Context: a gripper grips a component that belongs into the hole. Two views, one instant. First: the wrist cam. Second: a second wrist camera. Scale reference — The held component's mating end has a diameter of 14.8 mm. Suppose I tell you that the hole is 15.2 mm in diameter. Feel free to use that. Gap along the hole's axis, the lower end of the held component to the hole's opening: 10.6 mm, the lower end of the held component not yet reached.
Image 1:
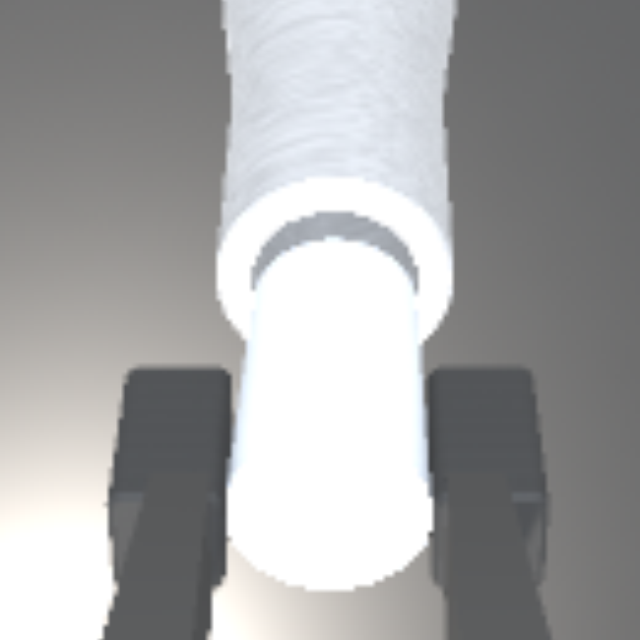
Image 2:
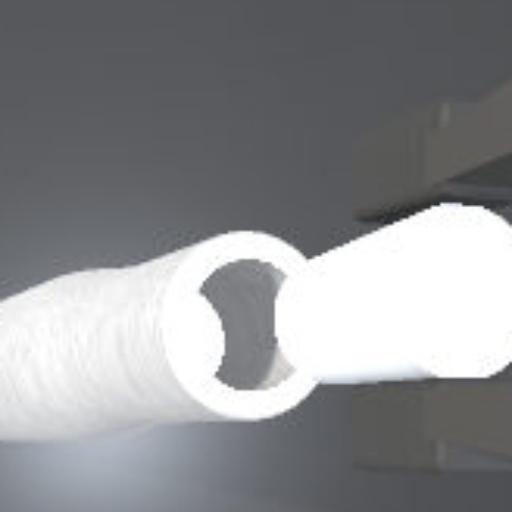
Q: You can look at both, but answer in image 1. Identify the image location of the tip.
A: (335, 305)
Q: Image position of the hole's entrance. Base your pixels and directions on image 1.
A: (334, 281)
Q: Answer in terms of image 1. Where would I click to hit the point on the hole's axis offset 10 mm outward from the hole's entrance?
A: (333, 347)
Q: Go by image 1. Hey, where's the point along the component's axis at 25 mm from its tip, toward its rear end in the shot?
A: (328, 508)
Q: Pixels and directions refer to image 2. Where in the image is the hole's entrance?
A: (251, 325)
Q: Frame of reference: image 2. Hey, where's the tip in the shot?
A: (333, 320)
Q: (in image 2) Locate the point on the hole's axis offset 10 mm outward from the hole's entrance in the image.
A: (290, 317)
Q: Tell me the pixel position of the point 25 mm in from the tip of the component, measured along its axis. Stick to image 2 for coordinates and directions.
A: (457, 292)
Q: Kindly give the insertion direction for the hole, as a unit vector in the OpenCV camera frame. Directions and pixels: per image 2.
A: [-0.36, -0.01, 0.93]
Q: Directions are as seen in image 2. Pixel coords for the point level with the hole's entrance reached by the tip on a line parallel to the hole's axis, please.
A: (289, 328)
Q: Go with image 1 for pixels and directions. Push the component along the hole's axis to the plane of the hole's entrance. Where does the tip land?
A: (336, 236)
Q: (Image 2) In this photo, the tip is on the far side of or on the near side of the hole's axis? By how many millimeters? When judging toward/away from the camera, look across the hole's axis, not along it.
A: Far side, 5 mm
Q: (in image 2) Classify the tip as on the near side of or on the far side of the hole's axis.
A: Far side
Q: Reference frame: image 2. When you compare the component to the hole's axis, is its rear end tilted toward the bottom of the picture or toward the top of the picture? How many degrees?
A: Up, 1°
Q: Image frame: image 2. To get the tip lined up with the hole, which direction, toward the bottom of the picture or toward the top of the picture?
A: Up
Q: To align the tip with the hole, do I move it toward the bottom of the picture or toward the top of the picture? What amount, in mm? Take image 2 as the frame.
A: Up, 1 mm
